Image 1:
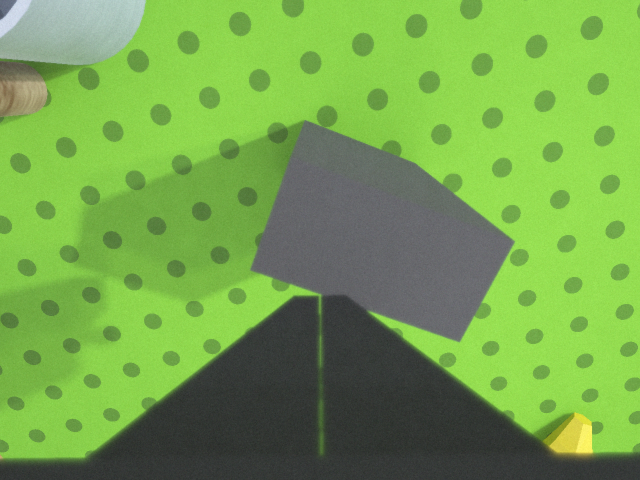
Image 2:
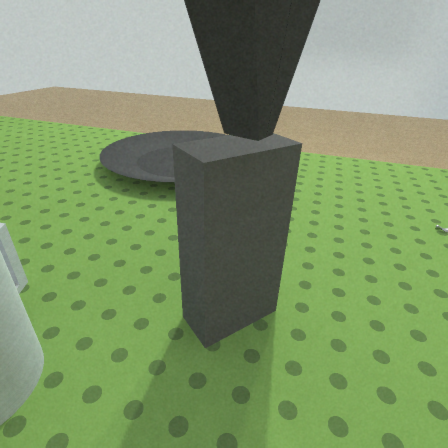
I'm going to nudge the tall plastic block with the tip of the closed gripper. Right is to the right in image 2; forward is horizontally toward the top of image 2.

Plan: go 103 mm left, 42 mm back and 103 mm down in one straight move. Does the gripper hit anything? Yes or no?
Yes
